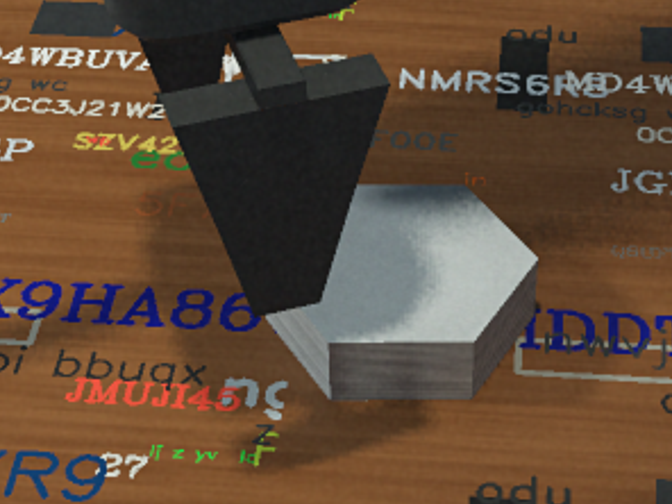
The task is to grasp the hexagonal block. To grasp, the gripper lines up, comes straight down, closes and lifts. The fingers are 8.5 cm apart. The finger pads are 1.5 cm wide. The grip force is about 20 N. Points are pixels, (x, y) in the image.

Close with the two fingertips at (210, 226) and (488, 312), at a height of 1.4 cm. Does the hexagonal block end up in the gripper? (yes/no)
no
